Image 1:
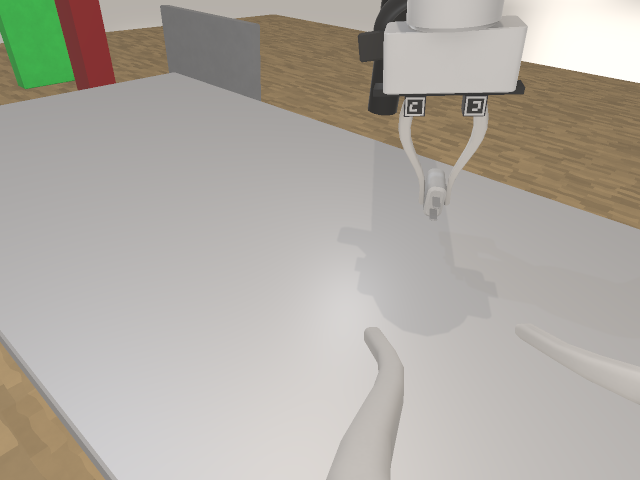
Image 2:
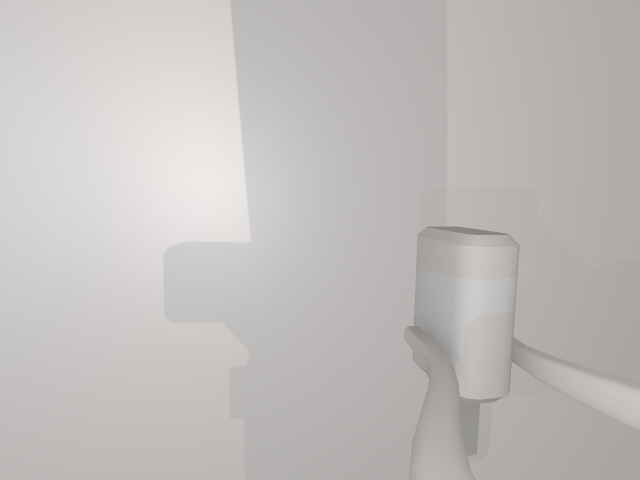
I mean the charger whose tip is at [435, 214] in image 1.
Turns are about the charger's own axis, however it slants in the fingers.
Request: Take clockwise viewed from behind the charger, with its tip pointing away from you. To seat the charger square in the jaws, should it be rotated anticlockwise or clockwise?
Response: clockwise
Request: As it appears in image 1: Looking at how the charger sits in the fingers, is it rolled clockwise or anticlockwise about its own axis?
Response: clockwise
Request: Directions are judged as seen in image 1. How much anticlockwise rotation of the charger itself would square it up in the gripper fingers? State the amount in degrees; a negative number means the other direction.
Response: 7
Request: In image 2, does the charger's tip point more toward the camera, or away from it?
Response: away
